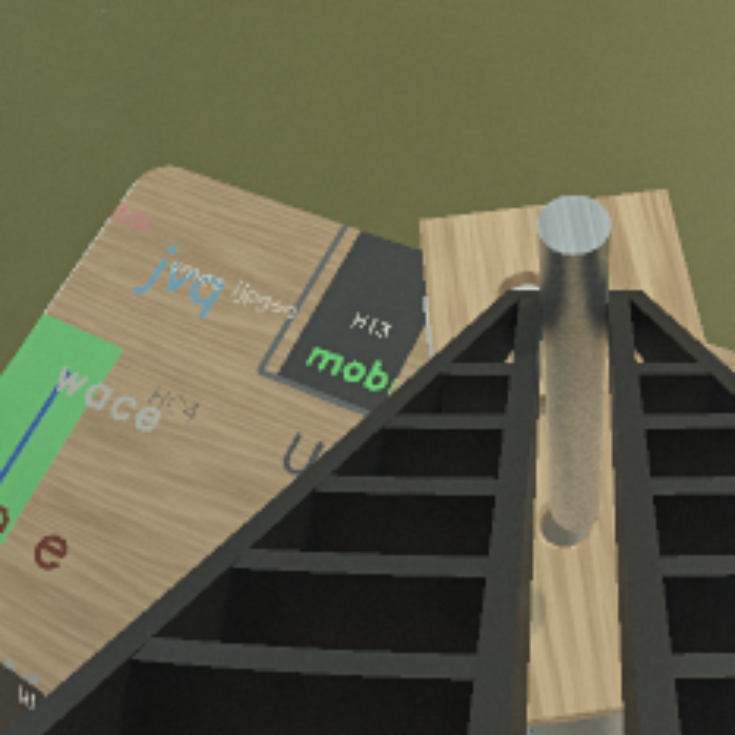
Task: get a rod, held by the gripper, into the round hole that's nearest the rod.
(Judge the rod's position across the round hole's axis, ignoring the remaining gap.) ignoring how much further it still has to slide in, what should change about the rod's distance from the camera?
make it farther
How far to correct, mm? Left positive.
1.8 mm
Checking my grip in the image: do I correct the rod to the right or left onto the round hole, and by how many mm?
Left, 1.8 mm
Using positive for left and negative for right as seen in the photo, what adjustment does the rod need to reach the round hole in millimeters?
+1.8 mm
